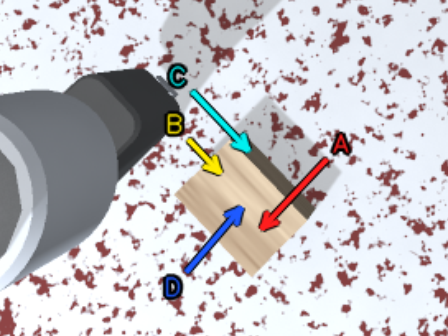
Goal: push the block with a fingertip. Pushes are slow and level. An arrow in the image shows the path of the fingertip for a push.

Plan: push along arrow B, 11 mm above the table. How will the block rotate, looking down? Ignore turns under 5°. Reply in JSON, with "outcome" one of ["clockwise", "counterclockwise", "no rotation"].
{"outcome": "no rotation"}
